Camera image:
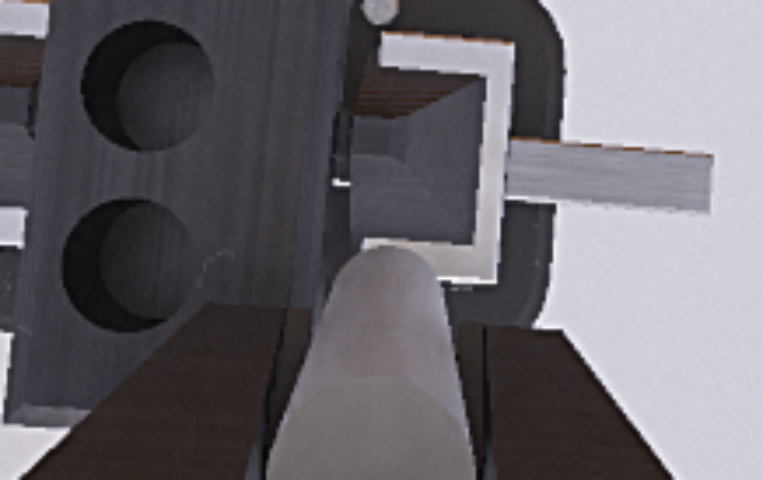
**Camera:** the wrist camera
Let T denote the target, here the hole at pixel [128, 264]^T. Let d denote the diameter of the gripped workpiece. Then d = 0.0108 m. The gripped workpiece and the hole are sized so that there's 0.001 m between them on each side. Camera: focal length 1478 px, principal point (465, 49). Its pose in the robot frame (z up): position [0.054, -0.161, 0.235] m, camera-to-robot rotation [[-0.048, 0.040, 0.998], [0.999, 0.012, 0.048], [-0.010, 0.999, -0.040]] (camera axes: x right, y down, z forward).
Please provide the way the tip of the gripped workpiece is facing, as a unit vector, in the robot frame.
[1.00, 0.01, -0.01]
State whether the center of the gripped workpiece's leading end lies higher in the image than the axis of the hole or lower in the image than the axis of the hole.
lower
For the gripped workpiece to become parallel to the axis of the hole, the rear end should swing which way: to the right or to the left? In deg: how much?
right, 1°
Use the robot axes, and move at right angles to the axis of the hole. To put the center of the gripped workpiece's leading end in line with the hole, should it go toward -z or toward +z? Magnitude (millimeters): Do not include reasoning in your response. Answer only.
-z, 3 mm
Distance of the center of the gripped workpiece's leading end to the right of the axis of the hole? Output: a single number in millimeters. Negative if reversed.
25
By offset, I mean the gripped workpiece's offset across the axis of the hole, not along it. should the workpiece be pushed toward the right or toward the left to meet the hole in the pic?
toward the left
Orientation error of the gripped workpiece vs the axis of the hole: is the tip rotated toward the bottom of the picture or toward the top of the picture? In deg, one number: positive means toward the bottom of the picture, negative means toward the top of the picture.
-5
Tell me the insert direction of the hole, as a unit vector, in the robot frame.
[1.00, 0.00, 0.07]
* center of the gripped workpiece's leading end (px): (387, 301)
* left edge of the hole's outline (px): (60, 265)
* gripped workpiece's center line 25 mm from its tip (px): (383, 346)
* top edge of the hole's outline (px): (130, 197)
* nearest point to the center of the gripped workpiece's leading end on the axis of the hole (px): (127, 265)
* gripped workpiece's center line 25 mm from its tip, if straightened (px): (387, 320)
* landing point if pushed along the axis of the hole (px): (387, 301)
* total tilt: 5°
